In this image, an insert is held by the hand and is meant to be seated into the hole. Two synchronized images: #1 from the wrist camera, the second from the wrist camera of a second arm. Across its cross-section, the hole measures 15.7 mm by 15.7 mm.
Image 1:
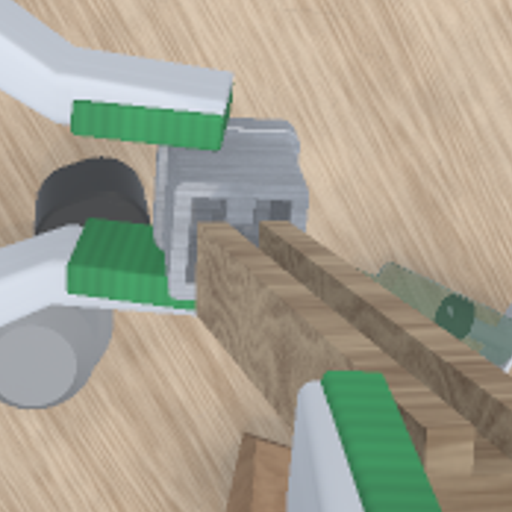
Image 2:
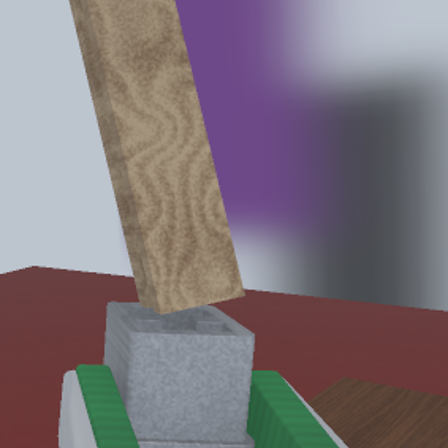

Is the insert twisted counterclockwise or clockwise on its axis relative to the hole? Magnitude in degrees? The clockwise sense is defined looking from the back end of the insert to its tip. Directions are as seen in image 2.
0°

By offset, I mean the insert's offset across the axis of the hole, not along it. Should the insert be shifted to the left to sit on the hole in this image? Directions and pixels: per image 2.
Yes

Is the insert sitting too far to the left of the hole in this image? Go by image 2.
No

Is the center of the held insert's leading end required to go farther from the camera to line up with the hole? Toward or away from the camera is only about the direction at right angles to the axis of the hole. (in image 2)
no

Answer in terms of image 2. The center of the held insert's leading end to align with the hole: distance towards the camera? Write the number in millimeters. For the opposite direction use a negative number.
1.2

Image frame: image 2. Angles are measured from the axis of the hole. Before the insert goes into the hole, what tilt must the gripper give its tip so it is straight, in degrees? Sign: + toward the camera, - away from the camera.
-4°

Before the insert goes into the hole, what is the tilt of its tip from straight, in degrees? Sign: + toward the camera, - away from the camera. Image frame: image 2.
+4°

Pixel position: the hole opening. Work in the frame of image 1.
(238, 244)

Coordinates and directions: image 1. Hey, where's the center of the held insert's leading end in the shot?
(241, 267)

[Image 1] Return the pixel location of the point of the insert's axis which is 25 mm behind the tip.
(291, 312)

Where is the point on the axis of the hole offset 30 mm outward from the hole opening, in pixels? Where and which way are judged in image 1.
(262, 347)

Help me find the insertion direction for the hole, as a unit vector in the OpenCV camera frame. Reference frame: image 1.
[0.01, -0.37, 0.93]

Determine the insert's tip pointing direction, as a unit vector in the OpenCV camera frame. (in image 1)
[-0.15, -0.13, 0.98]

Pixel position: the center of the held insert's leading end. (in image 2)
(189, 301)

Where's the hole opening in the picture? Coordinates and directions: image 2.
(175, 317)

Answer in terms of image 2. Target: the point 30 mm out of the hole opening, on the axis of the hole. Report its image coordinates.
(188, 154)

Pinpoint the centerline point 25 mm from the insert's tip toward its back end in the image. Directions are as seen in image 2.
(158, 169)

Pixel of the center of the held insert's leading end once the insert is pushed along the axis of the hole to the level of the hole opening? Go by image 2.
(188, 317)

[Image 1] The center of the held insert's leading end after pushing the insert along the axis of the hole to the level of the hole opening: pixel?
(239, 257)

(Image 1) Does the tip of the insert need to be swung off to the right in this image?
Yes.

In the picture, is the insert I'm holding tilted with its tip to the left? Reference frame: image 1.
Yes

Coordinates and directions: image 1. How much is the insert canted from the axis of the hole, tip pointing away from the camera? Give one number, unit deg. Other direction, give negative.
12
